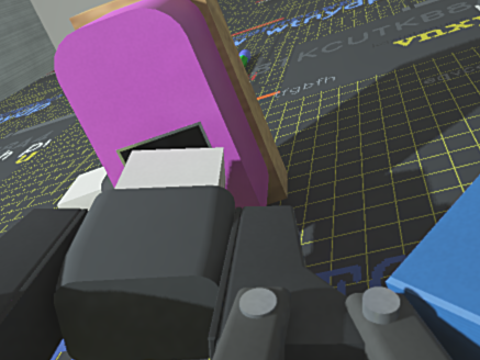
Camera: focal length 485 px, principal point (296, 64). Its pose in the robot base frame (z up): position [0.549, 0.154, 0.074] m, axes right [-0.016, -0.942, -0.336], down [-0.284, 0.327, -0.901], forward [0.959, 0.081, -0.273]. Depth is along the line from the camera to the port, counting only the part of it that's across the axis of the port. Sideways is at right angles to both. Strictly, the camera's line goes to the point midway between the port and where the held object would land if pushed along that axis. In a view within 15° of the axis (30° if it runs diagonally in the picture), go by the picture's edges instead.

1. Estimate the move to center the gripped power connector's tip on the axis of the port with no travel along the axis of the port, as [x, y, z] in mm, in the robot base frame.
[0.0, 4.3, -0.2]
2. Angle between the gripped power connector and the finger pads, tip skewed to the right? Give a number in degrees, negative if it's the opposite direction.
-3
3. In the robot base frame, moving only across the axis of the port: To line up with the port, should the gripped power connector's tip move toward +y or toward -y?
+y
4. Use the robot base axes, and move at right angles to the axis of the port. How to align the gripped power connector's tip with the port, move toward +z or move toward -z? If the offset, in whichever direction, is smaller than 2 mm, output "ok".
ok
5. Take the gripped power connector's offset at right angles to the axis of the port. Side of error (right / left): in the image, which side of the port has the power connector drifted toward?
Right
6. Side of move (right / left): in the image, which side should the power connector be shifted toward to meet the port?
Left
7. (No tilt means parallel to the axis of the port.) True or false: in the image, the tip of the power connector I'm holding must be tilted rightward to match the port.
True
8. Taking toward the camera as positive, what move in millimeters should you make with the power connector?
-3 mm
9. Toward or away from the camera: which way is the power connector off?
Toward the camera
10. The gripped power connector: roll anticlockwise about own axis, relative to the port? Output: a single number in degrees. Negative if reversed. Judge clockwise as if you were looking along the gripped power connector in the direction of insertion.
-19
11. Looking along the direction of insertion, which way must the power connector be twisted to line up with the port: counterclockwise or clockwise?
counterclockwise
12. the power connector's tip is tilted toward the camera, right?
yes
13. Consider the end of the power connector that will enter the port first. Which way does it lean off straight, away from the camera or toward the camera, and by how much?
Toward the camera, 4°
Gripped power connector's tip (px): (181, 176)
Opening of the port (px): (172, 165)
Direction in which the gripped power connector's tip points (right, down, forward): [-0.06, -0.38, 0.92]
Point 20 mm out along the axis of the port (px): (148, 214)
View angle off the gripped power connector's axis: 36 degrees
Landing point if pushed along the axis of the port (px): (188, 159)
